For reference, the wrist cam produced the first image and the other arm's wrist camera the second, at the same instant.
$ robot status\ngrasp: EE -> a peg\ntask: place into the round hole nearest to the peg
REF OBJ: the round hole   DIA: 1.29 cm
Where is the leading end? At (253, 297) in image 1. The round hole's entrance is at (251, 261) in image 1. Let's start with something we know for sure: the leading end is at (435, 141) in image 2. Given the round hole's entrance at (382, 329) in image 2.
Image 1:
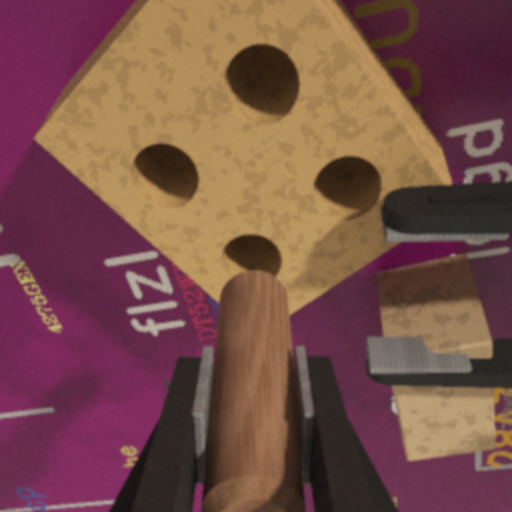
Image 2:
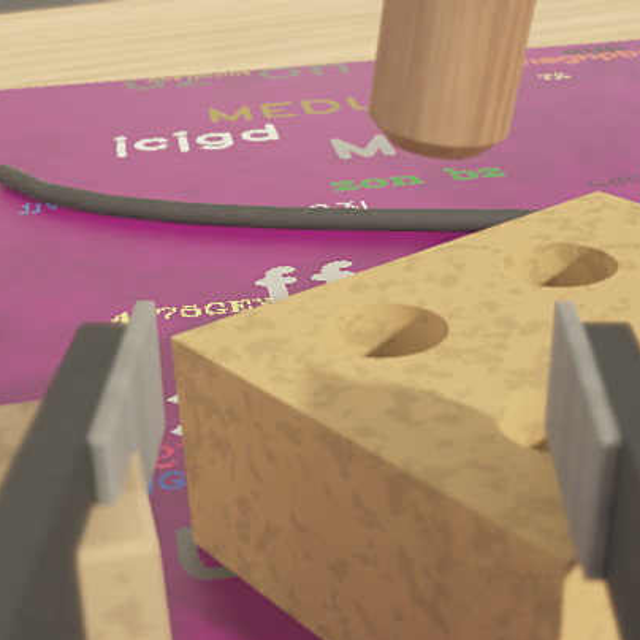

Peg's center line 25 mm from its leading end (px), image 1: (253, 373)
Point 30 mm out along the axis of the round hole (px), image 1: (242, 357)
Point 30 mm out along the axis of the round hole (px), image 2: (376, 7)
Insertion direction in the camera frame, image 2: [0.04, 0.86, 0.51]
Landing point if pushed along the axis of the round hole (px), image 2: (434, 335)
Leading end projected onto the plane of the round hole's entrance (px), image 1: (258, 240)
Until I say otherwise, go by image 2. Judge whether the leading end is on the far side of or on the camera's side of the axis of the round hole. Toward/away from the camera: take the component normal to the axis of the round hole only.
Camera's side
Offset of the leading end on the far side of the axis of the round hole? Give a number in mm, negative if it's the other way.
-1.5
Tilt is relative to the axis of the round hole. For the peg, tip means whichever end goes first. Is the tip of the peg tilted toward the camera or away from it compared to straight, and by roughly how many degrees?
Away from the camera, 3°
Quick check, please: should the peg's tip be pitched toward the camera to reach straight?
Yes
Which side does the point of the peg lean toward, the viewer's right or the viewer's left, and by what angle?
The viewer's left, 9°
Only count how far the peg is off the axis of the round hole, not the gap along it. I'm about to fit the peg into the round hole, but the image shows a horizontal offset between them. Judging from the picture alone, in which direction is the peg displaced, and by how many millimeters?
Right, 5.0 mm.
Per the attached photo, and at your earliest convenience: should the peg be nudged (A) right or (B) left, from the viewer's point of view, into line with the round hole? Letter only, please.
B
